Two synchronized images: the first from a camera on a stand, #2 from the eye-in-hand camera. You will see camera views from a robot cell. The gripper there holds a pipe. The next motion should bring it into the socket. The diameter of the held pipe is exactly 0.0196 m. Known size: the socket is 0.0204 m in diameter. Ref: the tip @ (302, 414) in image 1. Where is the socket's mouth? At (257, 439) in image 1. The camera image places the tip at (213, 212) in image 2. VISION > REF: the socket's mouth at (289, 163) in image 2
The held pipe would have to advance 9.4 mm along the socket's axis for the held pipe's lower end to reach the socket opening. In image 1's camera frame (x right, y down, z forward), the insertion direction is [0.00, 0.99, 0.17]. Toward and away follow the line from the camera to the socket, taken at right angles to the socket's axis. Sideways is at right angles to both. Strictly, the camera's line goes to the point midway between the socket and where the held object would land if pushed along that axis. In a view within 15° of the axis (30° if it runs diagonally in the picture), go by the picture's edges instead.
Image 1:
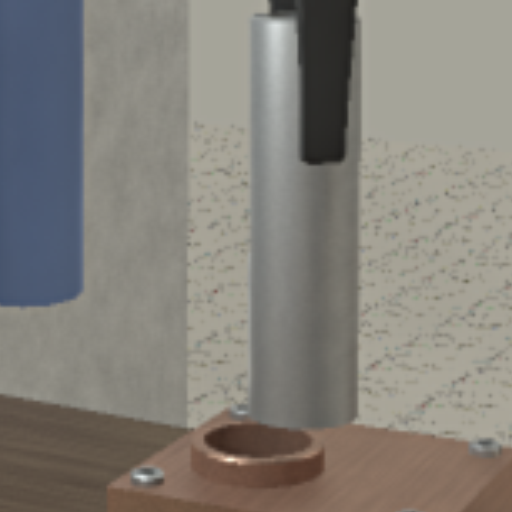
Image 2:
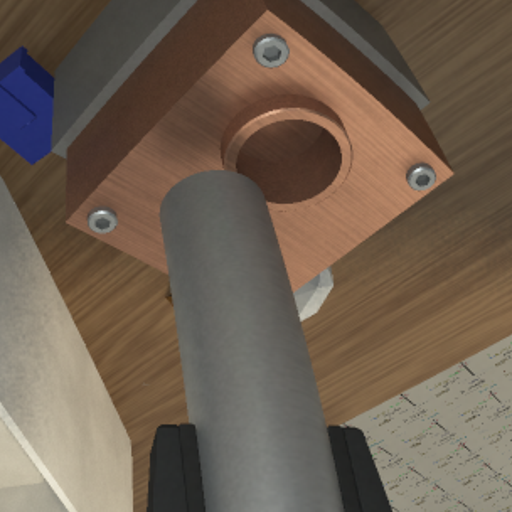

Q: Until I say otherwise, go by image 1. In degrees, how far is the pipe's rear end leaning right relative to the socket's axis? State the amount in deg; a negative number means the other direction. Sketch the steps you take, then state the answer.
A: Tip at (302, 414)
30 mm back along its center line: (303, 247)
If it were straight, that would be at (305, 248)
The difference has a component of 1.5 px left
At about 5.7 px/mm, that's 1.5 / 5.7 = 0.3 mm
Its rear end leans asin(0.3 / 30) = 1° that way, so its tip points right
=> -1

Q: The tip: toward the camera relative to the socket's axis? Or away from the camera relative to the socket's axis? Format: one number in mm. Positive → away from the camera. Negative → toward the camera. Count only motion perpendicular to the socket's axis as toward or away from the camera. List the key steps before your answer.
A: Image 1: tip at (302, 414), socket at (257, 439)
Image 2: tip at (213, 212), socket at (289, 163)
Let g be the gap along the axis, d the offset away from image 1's camera, and s the offset to the right in image 1
s ≈ 8.1 mm
In image 1 it looks 4.6 mm out along the axis: 0.95 g + 0.31 d = 4.6
In image 2 it looks -15.9 mm across the axis (right is positive): 0.8 d - 0.6 s = -15.9
Solving: g = 9.3 mm, d = -13.8 mm
=> -13.8

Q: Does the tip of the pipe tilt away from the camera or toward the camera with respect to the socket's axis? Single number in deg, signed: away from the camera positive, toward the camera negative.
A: -2

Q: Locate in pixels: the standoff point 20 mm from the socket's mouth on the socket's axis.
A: (259, 335)

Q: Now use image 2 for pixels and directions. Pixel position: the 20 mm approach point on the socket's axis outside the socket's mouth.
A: (311, 235)

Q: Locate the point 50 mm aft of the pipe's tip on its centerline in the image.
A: (261, 452)

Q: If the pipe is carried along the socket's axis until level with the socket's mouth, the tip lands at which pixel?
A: (207, 179)

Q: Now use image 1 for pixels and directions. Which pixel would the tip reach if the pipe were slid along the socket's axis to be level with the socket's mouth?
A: (302, 465)
